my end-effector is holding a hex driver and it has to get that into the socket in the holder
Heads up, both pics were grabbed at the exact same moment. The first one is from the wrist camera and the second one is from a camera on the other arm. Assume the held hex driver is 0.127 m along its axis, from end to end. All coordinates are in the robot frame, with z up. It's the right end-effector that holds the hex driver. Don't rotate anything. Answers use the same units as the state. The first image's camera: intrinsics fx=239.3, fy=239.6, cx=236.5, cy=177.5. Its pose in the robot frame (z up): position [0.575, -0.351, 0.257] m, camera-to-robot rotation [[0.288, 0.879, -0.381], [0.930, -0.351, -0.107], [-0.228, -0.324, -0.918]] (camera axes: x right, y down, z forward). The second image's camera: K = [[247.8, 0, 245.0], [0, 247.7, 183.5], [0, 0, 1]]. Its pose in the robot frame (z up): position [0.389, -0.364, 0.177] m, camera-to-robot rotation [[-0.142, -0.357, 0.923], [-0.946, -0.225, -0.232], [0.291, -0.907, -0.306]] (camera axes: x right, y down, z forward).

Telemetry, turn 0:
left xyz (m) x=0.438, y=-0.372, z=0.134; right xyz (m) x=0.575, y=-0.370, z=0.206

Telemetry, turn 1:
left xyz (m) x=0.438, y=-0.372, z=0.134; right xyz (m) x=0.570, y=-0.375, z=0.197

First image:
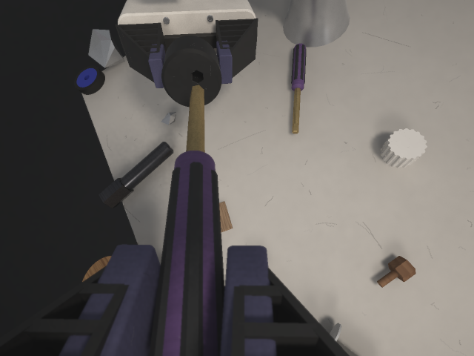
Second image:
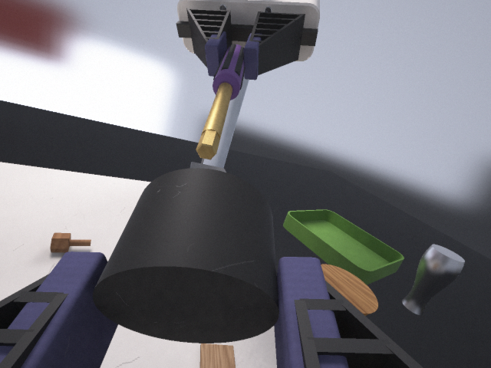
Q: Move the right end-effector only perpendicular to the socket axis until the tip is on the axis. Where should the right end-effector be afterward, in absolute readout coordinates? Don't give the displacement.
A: x=0.571, y=-0.376, z=0.195
